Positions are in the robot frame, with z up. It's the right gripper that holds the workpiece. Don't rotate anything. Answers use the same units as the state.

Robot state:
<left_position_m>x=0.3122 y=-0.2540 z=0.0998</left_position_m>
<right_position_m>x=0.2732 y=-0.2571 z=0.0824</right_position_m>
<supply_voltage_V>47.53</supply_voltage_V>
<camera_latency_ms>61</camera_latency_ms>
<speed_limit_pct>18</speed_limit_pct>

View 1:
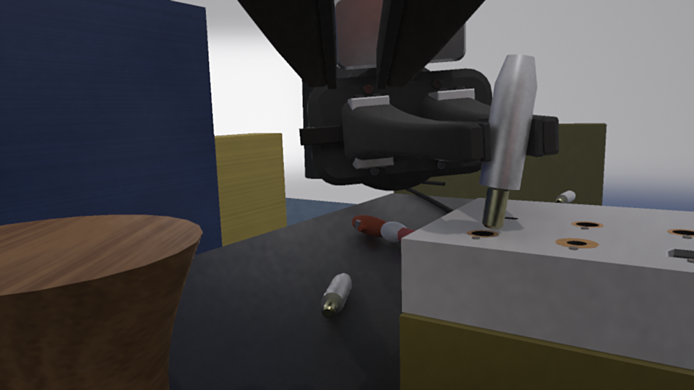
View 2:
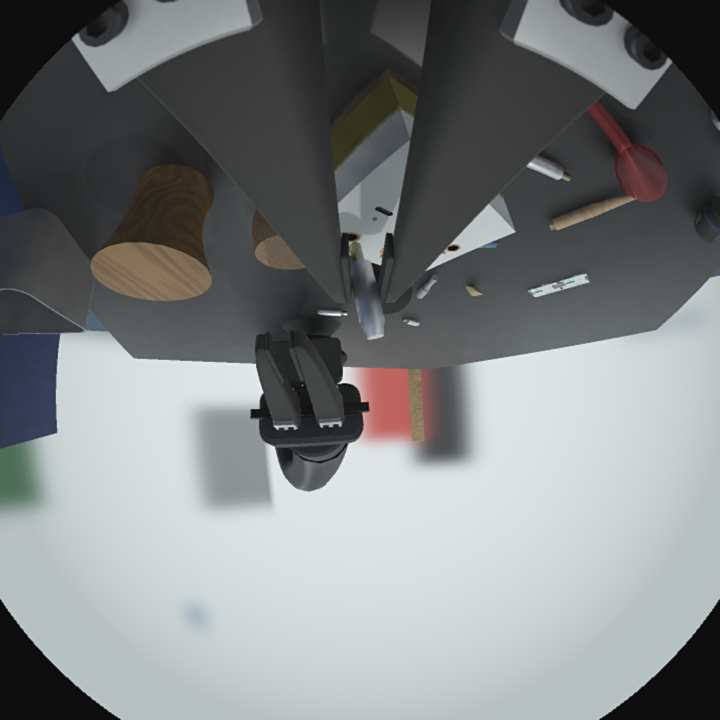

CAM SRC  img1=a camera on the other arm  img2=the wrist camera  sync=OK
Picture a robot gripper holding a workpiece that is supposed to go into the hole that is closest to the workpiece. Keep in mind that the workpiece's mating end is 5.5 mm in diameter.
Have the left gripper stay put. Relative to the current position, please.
x=0.0000 y=0.0000 z=0.0000
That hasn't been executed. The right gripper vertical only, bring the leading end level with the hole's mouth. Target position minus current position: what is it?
x=0.0000 y=0.0000 z=-0.0022
